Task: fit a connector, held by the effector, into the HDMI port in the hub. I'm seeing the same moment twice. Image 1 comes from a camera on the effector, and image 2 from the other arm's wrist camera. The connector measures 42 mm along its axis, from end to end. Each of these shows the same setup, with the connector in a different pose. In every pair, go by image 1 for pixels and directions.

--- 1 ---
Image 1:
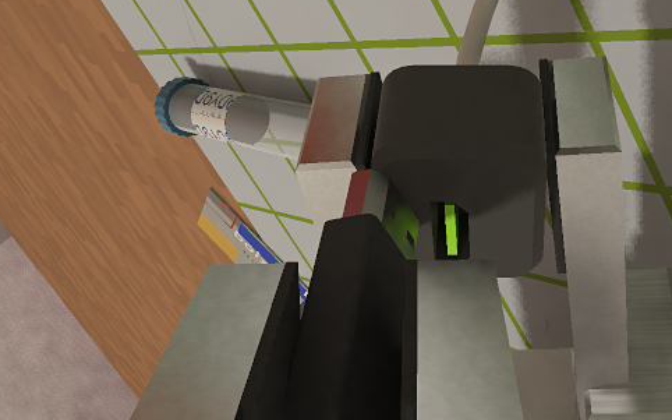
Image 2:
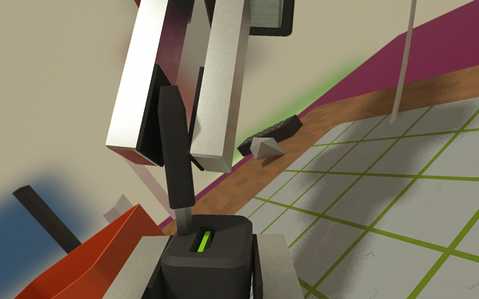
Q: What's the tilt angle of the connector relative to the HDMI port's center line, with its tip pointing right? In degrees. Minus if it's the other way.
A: 3
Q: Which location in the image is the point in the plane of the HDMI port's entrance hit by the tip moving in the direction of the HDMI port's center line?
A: (390, 199)
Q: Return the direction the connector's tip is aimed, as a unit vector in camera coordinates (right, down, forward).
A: [0.11, -0.63, 0.77]

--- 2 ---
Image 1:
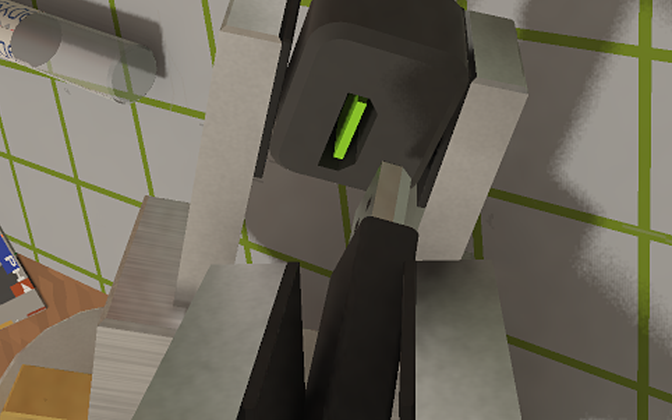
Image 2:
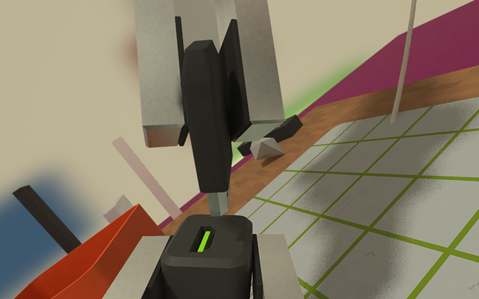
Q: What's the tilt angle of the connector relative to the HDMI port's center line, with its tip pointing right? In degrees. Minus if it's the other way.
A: 7
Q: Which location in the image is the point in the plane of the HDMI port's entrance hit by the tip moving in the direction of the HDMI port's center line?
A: (387, 135)
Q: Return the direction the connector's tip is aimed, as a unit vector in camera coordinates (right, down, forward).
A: [0.14, -0.72, 0.68]

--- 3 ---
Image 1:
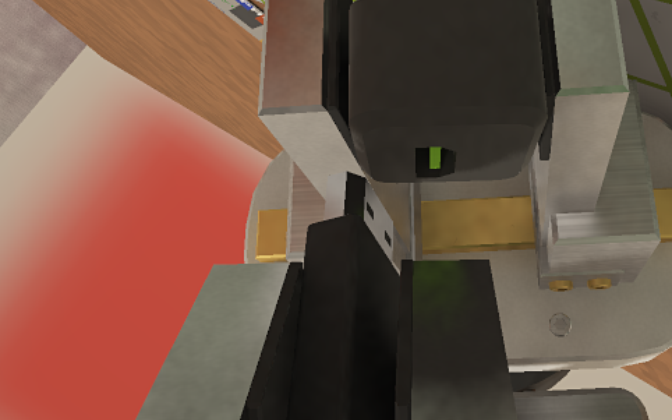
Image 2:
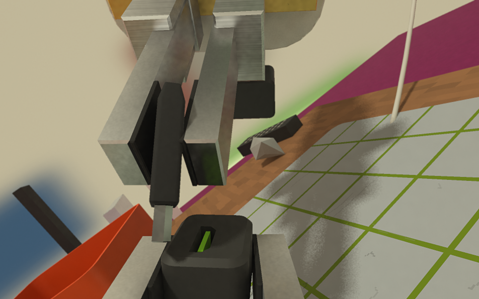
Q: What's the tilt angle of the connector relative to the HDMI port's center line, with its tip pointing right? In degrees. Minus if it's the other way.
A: 1
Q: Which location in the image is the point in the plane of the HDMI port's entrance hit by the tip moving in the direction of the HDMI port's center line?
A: (364, 180)
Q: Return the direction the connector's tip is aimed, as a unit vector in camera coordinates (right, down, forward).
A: [-0.01, -0.61, 0.79]

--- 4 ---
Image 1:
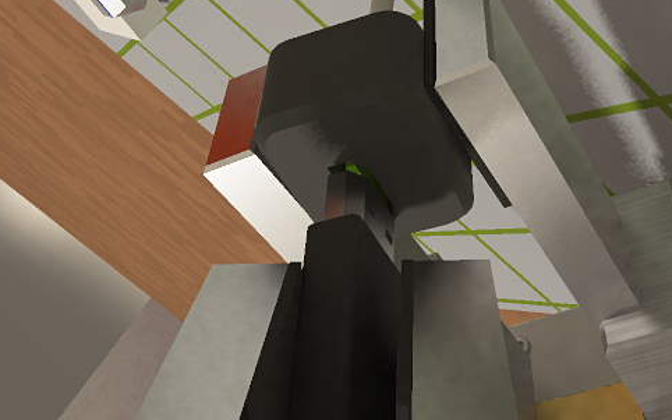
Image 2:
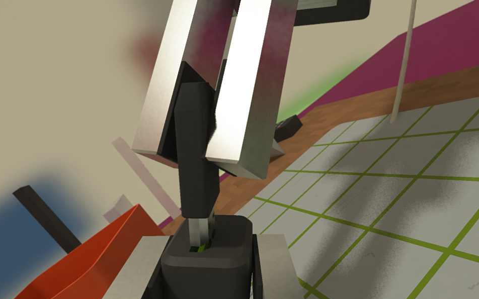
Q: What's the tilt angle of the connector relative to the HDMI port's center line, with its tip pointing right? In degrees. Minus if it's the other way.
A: 0
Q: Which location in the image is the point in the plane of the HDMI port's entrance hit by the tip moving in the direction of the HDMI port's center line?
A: (365, 195)
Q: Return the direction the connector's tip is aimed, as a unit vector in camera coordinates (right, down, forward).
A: [-0.01, -0.62, 0.78]
